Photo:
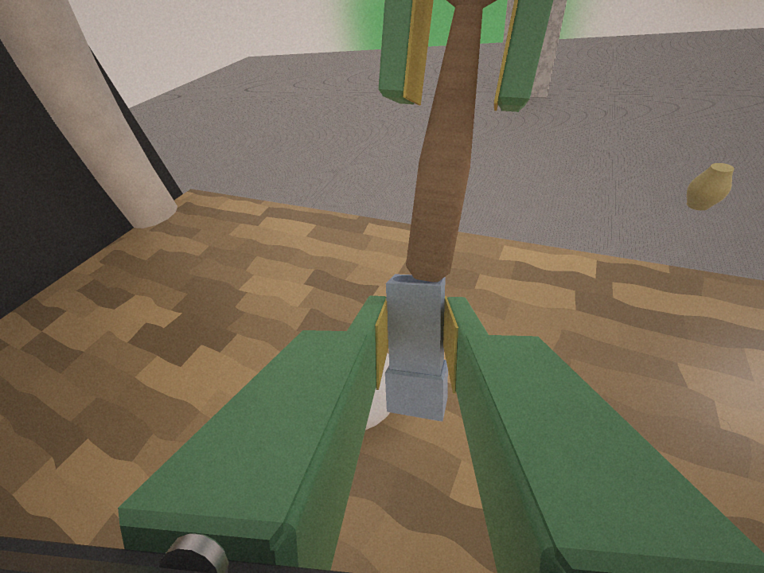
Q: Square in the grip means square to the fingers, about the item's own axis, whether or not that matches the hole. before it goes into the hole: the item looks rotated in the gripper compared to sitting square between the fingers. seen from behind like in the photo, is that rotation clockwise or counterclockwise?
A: counterclockwise

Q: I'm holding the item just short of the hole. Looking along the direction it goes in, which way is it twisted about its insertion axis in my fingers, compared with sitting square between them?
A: Counterclockwise

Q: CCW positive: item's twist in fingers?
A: +6.0°

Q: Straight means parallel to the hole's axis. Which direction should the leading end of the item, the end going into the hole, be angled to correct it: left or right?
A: right

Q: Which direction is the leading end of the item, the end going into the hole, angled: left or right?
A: left

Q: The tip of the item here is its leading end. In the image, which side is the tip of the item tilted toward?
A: Left

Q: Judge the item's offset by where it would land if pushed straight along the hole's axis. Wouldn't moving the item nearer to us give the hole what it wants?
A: No

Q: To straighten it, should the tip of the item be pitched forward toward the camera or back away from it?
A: The tip should be pitched forward toward the camera.

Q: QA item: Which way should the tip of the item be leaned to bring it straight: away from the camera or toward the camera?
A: The tip should be leaned 6.3° toward the camera.

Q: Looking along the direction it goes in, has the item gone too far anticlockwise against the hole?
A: Yes

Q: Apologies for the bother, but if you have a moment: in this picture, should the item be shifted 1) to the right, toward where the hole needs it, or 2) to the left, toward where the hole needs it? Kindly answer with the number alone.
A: 2

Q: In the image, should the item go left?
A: Yes

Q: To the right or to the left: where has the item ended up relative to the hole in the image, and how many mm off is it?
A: To the right, 3.7 mm
